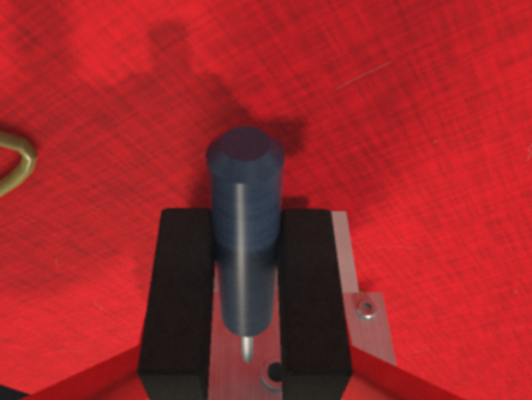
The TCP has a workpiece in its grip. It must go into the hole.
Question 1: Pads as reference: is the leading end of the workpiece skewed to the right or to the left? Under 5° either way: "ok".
ok

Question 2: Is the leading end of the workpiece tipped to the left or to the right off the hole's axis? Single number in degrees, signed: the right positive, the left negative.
0

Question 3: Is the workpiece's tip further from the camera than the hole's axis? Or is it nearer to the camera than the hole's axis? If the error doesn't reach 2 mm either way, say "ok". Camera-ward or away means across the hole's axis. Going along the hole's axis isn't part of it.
ok

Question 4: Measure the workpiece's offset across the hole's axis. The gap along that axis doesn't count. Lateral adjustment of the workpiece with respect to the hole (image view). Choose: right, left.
Right

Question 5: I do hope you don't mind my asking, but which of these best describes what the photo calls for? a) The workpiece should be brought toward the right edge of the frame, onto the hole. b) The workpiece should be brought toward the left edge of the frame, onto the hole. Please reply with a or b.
a

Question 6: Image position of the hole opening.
(277, 372)

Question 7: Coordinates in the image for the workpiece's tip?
(247, 362)

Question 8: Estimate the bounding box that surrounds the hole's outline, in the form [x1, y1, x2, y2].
[267, 362, 287, 382]

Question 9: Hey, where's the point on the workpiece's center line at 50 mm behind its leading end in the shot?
(246, 249)

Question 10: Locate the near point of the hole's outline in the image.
(276, 382)

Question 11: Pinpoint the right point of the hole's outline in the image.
(287, 373)

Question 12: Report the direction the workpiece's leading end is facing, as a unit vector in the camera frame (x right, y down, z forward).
[0.00, 0.66, 0.75]

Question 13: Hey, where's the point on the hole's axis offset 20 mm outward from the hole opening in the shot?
(281, 338)

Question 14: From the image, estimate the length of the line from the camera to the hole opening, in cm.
13.0 cm

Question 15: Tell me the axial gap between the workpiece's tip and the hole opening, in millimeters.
2.6 mm

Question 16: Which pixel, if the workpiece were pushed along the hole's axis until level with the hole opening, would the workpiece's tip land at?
(247, 366)

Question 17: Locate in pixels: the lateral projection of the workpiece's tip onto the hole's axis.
(277, 368)
